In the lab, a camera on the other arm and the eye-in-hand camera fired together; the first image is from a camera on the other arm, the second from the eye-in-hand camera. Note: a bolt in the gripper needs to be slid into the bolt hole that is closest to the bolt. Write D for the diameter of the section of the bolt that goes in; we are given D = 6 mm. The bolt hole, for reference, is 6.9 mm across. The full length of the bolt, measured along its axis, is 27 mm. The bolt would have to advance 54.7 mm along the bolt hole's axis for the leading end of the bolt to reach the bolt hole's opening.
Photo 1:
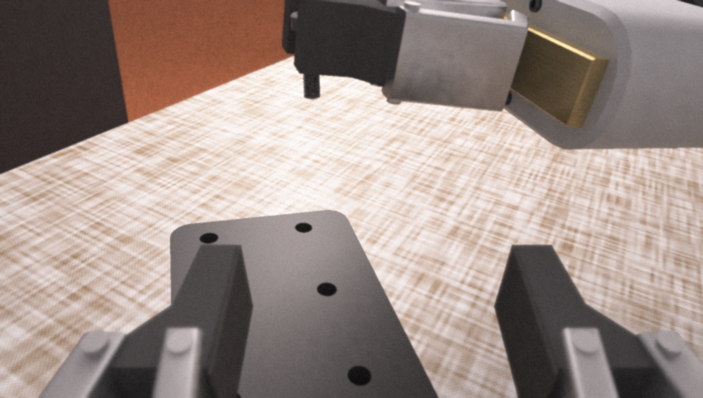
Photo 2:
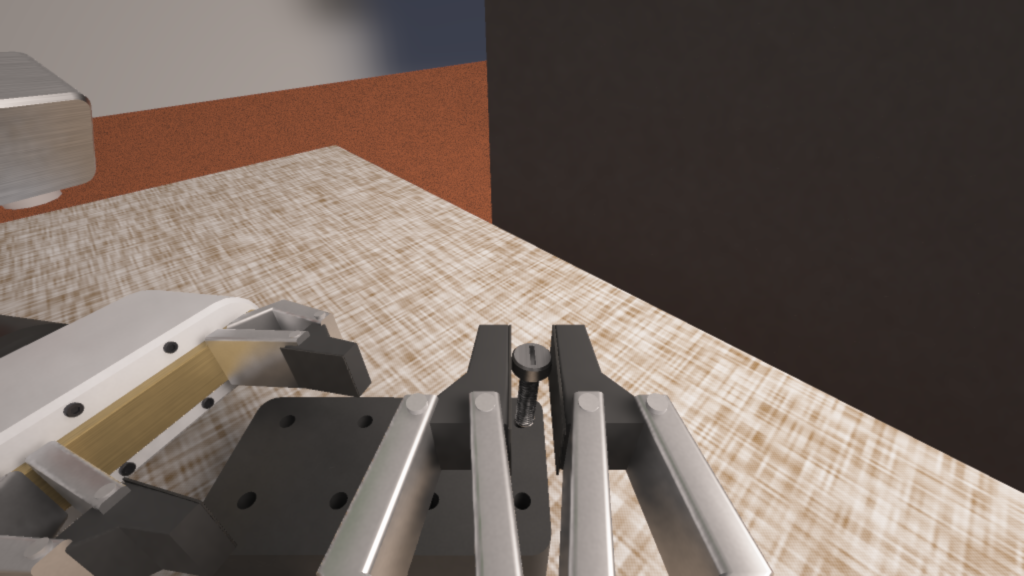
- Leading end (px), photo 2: (524, 419)
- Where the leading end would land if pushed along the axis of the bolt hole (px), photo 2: (522, 504)
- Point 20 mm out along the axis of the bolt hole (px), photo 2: (523, 474)
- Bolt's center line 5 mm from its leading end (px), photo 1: (311, 82)
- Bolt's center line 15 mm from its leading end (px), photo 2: (528, 385)

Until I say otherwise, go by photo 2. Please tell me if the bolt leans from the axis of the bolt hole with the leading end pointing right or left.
Left

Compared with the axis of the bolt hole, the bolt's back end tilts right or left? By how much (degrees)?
Right, 4°

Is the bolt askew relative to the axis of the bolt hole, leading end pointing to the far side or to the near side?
Near side

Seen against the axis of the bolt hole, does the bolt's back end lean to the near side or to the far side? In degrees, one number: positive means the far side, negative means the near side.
4
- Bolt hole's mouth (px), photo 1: (303, 227)

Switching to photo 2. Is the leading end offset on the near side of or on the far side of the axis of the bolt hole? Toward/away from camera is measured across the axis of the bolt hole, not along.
Near side

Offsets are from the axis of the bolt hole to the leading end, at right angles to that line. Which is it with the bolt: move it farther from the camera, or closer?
Move it farther from the camera, 1.2 mm.
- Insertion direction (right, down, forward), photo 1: [-0.08, 0.84, 0.53]
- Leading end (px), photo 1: (312, 96)
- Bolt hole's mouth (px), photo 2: (522, 500)
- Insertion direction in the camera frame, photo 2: [0.00, 0.80, 0.60]
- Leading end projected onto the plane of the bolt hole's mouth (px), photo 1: (306, 227)
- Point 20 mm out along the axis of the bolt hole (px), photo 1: (305, 184)
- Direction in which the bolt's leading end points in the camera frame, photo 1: [0.00, 0.87, 0.50]
